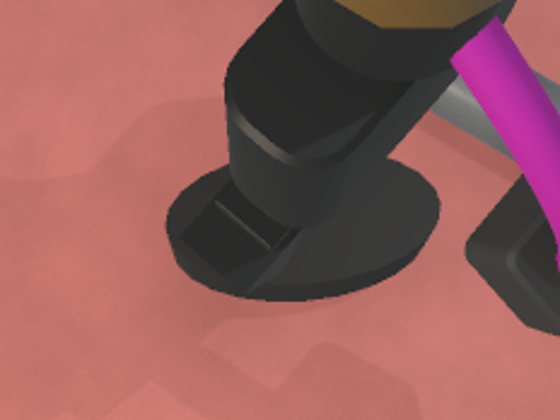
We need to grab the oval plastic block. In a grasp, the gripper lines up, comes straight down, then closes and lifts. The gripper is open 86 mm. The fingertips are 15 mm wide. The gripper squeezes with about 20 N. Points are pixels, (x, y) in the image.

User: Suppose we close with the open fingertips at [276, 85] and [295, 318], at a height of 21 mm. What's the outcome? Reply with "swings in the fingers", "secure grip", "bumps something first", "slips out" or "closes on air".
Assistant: secure grip
